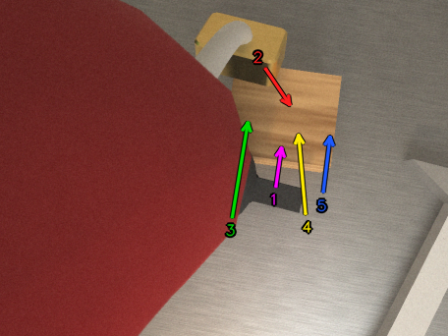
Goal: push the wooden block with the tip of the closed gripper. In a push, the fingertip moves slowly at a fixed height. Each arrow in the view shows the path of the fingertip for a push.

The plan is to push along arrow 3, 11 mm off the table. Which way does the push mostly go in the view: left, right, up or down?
up

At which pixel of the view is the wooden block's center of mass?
(283, 123)

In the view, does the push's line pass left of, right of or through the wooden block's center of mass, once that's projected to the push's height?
Left of it

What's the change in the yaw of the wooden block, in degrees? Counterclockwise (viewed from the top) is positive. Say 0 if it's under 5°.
-24
